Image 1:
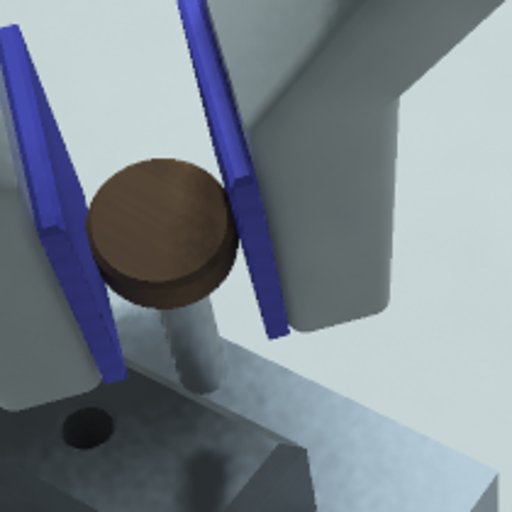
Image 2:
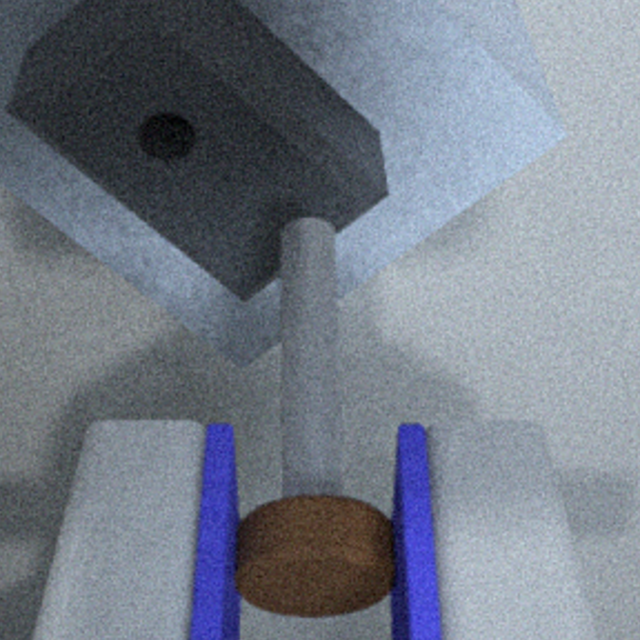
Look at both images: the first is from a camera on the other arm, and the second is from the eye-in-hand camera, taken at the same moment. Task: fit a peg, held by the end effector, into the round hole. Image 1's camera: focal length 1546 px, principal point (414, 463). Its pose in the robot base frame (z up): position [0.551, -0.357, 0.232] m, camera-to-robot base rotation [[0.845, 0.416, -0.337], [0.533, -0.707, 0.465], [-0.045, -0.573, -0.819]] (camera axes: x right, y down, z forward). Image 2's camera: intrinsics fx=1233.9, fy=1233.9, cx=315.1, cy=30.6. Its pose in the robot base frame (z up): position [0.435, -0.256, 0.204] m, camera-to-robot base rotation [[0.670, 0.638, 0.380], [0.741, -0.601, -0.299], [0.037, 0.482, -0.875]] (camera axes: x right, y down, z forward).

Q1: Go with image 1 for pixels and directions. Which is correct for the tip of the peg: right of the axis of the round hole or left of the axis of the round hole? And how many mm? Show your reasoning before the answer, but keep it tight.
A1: Leading end at (203, 371), round hole at (86, 425)
Gap along the axis ≈ 8.4 mm
Pushed straight in, it lands at (217, 426)
Its miss has a component of 124.3 px right
Scale that way ≈ 10.61 px/mm
Offset = 124.3 / 10.61 = 11.7 mm
=> 11.7 mm right
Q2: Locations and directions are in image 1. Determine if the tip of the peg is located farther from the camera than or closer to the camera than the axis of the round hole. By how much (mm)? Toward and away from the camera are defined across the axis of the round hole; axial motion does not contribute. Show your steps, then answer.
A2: Image 1: leading end at (203, 371), round hole at (86, 425)
Image 2: leading end at (308, 234), round hole at (166, 140)
Let g be the gap along the axis, d the offset away from image 1's camera, and s the offset to the right in image 1
s ≈ 11.7 mm
In image 1 it looks 1.1 mm out along the axis: 0.63 g + 0.78 d - 0.05 s = 1.1
In image 2 it looks 6.4 mm out along the axis: 0.56 g - 0.81 d - 0.18 s = 6.4
Solving: g = 8.4 mm, d = -4.7 mm
=> 4.7 mm closer
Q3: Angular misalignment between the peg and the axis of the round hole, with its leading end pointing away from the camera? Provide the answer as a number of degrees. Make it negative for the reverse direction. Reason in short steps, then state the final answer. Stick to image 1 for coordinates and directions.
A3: Leading end at (203, 371)
20 mm back along its center line: (174, 272)
If it were straight, that would be at (163, 216)
The difference has a component of 50.0 px closer to the camera
At about 9.18 px/mm, that's 50.0 / 9.18 = 5.4 mm
Its back end leans asin(5.4 / 20) = 16° that way, so its leading end points farther from the camera
=> +16
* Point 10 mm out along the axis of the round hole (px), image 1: (62, 359)
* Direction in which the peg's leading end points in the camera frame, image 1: [-0.02, 0.33, 0.94]
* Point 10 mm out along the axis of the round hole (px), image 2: (158, 210)
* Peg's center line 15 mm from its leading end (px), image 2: (311, 400)
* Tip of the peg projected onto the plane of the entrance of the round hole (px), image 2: (305, 174)
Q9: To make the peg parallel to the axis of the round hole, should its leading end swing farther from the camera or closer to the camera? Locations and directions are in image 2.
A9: Farther
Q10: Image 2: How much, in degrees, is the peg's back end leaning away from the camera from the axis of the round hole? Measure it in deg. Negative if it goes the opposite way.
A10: +16
